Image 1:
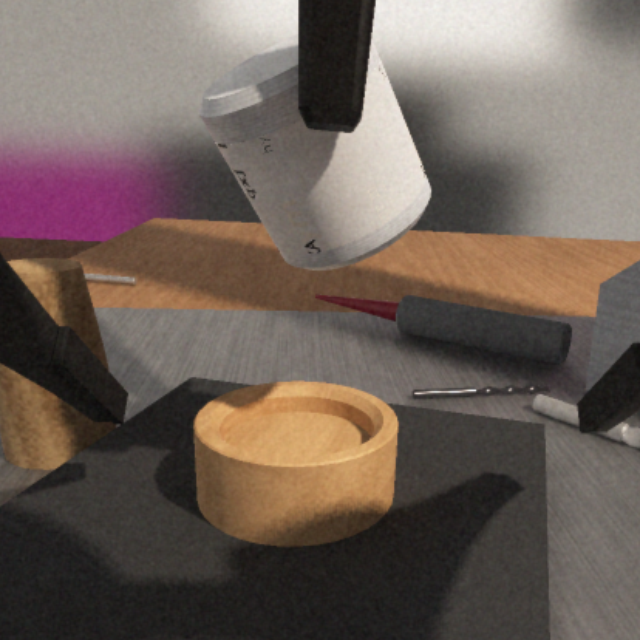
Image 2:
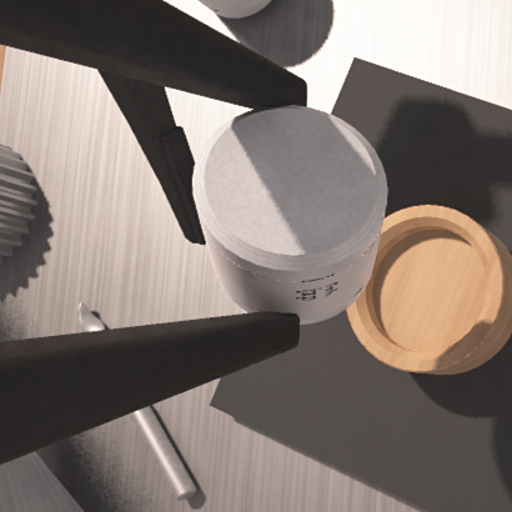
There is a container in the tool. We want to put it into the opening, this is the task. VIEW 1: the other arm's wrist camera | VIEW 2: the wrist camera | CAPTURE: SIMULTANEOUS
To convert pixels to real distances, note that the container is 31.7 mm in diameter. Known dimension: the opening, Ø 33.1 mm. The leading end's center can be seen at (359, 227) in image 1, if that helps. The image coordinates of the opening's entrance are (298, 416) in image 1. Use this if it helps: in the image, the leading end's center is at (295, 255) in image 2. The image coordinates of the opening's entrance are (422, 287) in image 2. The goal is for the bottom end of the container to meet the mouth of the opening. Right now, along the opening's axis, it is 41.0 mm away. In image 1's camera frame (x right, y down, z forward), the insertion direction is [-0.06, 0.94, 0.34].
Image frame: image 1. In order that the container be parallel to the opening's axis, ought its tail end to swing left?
No
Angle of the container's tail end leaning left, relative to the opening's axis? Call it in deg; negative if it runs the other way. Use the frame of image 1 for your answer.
27
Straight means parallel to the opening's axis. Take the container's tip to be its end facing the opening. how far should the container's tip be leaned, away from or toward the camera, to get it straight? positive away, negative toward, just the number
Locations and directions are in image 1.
-17°
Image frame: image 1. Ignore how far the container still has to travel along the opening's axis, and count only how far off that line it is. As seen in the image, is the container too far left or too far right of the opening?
Too far right
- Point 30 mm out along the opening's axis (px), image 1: (299, 280)
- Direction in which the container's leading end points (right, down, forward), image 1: [0.38, 0.72, 0.58]
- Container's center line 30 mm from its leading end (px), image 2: (293, 188)
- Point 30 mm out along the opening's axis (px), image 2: (370, 268)
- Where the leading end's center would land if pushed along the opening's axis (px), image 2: (380, 284)
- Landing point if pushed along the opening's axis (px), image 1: (351, 417)
